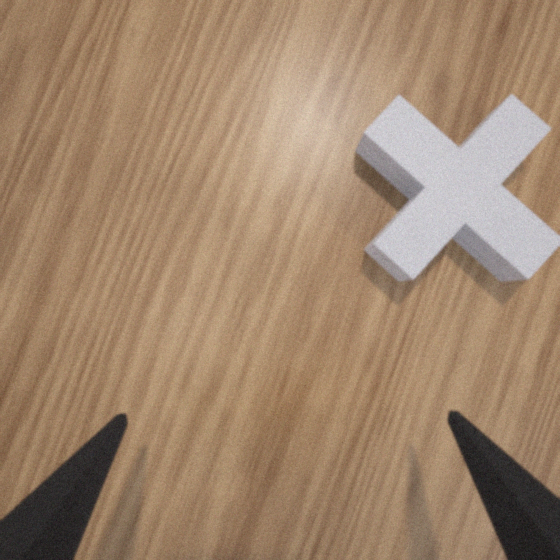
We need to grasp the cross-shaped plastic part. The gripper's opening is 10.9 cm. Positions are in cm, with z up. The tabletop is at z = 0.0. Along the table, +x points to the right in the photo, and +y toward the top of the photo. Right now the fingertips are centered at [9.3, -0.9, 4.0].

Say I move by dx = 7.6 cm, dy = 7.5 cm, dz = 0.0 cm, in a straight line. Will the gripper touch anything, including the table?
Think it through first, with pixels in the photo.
Path of the gripper's tip: [286, 416] to [507, 196]
Height above the table: 4.0 cm to 4.0 cm
Nothing is in the way.
Answer: No.
